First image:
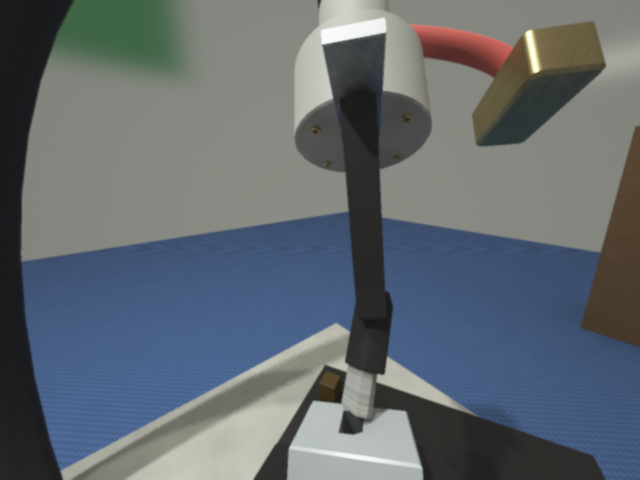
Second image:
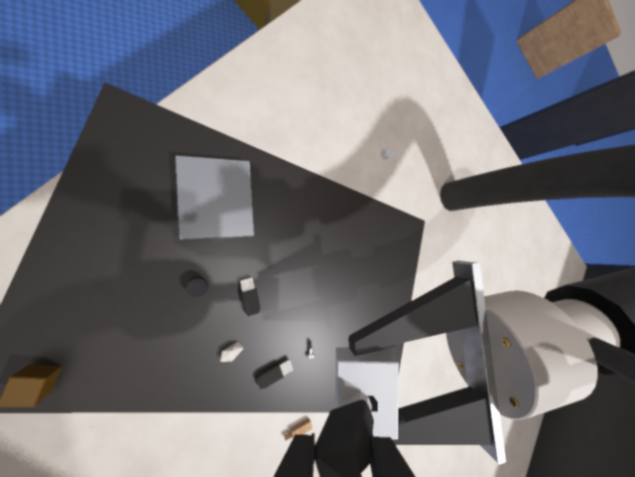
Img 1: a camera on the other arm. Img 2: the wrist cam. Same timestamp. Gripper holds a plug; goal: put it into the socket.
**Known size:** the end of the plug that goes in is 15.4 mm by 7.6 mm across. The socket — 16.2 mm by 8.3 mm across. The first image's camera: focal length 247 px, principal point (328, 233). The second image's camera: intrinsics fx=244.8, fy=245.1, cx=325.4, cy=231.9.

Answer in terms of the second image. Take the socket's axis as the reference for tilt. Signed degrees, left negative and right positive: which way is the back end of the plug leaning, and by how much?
-11°
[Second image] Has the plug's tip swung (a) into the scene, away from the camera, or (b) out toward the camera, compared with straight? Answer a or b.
a
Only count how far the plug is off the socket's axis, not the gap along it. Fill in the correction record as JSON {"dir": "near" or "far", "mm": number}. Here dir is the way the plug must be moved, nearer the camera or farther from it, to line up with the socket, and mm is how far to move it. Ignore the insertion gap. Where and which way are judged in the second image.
{"dir": "far", "mm": 2.3}
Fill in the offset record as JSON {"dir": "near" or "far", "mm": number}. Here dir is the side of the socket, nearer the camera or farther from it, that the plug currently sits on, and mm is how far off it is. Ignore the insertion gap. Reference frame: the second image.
{"dir": "near", "mm": 2.3}
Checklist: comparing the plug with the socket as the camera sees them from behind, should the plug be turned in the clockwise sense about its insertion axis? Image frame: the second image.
Yes
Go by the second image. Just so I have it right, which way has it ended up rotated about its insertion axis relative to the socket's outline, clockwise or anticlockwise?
Anticlockwise
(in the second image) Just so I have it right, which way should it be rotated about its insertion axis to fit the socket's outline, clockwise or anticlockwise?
Clockwise
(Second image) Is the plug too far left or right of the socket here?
left
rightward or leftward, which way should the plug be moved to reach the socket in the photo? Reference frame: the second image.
rightward
